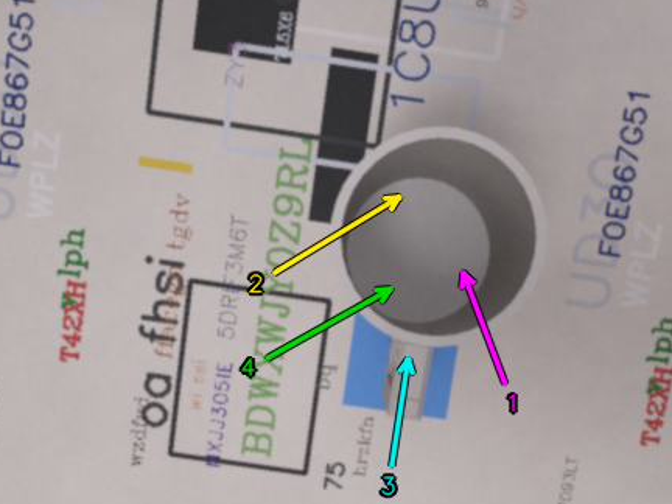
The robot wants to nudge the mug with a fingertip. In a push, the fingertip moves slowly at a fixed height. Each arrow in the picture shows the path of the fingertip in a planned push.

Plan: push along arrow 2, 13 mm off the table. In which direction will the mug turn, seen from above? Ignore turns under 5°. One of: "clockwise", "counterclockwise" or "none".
clockwise
